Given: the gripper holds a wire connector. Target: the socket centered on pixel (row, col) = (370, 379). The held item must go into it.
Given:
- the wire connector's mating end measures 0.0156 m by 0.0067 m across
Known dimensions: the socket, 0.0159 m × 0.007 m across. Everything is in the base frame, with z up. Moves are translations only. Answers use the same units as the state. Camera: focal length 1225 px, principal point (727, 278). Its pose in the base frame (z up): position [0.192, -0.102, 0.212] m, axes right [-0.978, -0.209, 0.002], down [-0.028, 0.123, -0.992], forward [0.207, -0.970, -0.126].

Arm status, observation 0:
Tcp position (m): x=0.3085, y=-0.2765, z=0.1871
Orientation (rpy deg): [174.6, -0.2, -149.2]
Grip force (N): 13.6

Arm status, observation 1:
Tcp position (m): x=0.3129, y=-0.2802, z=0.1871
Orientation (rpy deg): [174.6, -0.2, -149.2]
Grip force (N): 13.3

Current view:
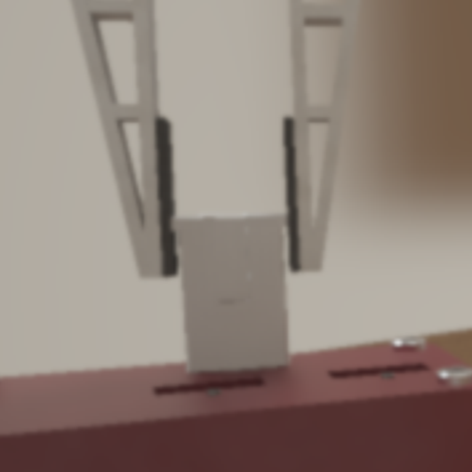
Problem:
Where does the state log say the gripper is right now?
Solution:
x=0.3129, y=-0.2802, z=0.1871
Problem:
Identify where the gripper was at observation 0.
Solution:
x=0.3085, y=-0.2765, z=0.1871
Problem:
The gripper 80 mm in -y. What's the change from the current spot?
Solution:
x=0.0000, y=-0.0800, z=0.0000
